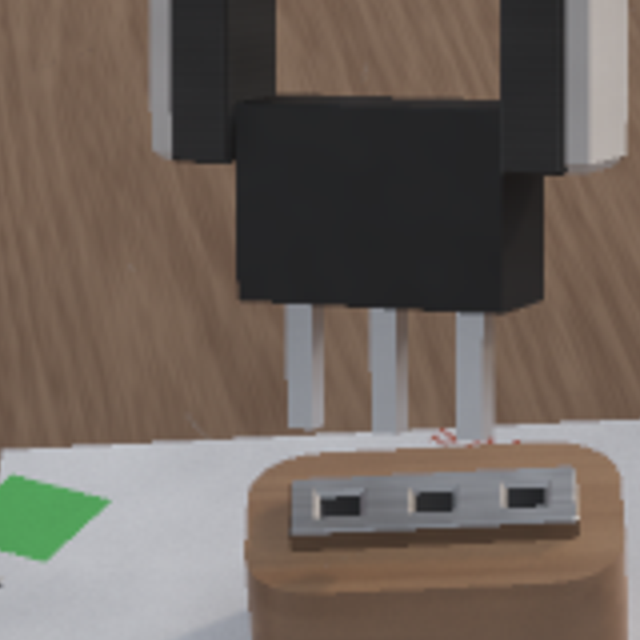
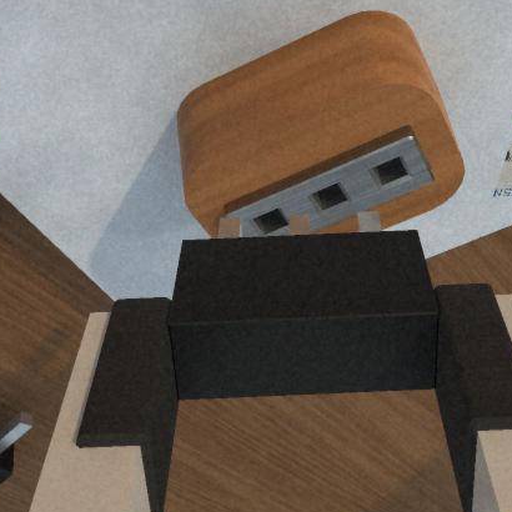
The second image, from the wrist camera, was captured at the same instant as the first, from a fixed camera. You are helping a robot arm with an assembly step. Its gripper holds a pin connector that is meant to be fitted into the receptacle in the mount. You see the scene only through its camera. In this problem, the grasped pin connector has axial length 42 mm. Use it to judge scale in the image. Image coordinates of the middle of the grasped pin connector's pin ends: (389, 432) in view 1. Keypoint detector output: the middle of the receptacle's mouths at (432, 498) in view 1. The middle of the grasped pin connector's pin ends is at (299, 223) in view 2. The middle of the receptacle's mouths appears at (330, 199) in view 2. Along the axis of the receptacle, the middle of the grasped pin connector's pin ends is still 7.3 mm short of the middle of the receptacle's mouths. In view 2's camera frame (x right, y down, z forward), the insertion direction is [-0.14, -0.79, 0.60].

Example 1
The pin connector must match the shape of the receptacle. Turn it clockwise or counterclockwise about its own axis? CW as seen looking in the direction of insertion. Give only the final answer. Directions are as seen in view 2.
Counterclockwise

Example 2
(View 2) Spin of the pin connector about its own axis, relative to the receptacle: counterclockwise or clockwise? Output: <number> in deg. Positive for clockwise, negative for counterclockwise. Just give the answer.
24

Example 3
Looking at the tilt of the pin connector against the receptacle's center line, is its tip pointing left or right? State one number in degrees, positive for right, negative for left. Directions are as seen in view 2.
3

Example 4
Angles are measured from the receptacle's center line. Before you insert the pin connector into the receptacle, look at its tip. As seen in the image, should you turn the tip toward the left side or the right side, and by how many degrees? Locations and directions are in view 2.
The left side, 3 degrees

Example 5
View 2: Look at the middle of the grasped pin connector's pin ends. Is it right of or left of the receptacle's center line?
Left

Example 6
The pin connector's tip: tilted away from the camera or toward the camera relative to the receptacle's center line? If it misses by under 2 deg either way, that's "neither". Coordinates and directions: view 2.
Away

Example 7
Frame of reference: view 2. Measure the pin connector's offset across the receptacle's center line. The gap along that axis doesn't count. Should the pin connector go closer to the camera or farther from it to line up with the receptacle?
Farther

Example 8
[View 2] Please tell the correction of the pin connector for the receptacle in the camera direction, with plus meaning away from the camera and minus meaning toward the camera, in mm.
+3.3 mm
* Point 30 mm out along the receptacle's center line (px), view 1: (421, 294)
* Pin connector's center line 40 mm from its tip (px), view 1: (388, 119)
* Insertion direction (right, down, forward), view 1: [0.09, 0.82, 0.57]
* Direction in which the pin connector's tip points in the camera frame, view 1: [0.02, 0.97, 0.23]
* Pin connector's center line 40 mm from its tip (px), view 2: (304, 349)
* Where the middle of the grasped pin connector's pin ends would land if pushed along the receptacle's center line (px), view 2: (293, 194)
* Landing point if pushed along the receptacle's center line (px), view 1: (392, 480)

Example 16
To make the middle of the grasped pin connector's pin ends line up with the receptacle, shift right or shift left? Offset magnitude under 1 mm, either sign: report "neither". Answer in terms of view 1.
Right

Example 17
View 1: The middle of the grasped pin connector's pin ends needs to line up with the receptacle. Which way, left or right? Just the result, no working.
Right
